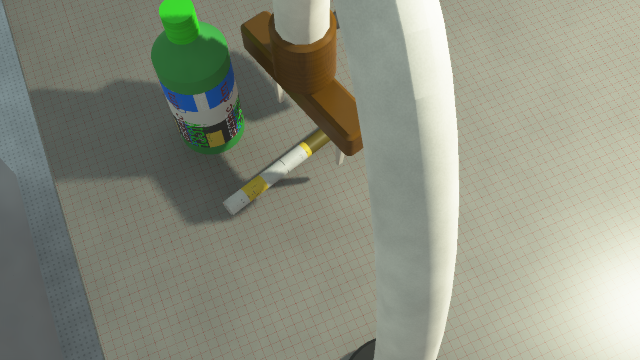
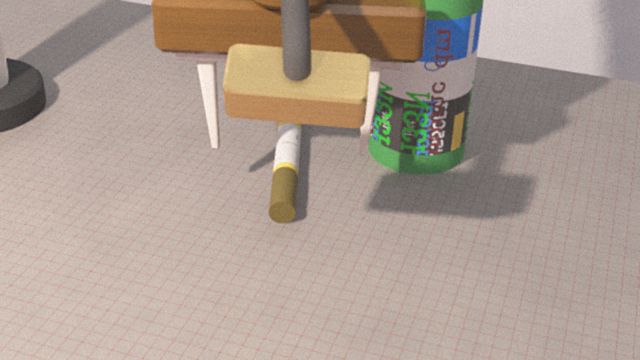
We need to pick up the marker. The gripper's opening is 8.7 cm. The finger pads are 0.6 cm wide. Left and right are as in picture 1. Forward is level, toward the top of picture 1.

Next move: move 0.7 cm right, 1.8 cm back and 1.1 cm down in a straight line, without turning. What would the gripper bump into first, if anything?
Nothing
